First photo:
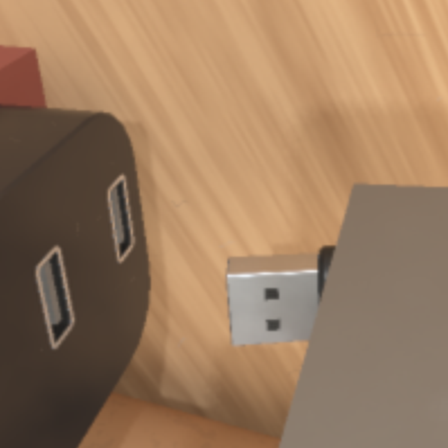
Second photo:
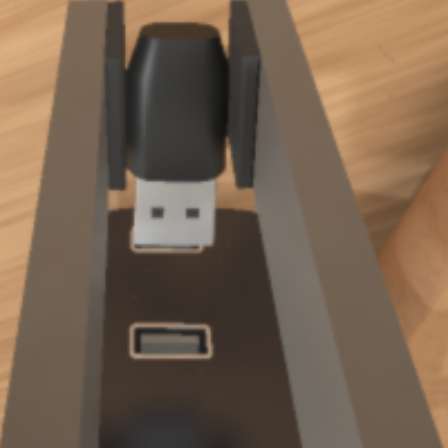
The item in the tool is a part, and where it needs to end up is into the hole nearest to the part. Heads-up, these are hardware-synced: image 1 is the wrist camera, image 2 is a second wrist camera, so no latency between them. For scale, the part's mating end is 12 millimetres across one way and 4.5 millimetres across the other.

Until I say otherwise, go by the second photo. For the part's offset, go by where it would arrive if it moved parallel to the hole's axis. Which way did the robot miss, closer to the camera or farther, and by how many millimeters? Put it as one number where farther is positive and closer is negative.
+1.2 mm
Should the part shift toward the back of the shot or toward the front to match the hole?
Toward the front
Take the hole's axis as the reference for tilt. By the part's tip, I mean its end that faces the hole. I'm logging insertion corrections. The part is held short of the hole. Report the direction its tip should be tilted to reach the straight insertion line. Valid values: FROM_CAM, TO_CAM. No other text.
FROM_CAM
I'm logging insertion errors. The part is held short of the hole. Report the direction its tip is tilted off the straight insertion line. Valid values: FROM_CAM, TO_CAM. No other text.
TO_CAM
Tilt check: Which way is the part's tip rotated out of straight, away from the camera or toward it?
The tip is rotated 12° toward the camera.
